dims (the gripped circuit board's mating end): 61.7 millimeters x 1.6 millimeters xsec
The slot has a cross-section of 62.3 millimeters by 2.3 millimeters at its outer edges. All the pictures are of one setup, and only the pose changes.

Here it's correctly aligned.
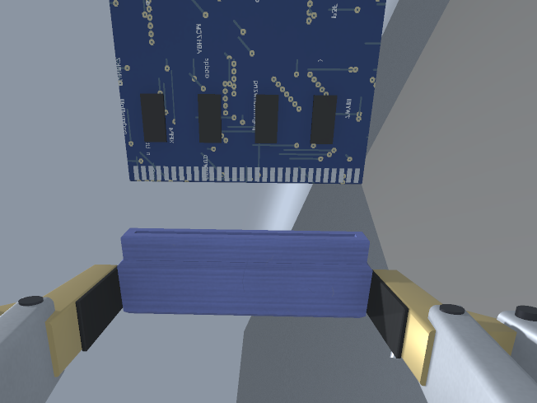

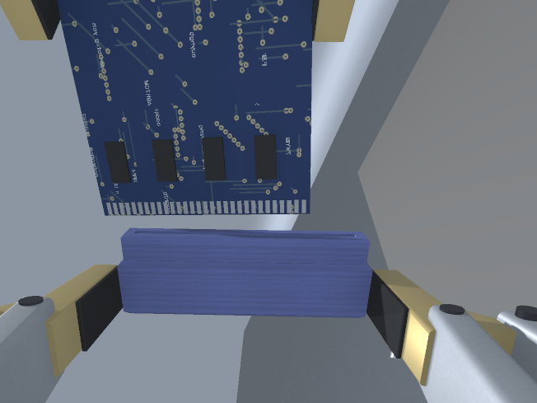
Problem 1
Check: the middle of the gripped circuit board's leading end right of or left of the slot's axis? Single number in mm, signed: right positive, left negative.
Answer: -11.8

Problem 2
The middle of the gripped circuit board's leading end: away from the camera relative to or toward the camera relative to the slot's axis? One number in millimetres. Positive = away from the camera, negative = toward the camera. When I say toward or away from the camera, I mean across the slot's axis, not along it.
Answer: 6.9

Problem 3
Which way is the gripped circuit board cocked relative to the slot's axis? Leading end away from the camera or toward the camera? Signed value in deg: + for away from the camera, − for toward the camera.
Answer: 1.4
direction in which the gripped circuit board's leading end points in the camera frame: [0.06, 0.88, 0.47]
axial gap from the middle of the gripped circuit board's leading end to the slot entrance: 3.8 mm
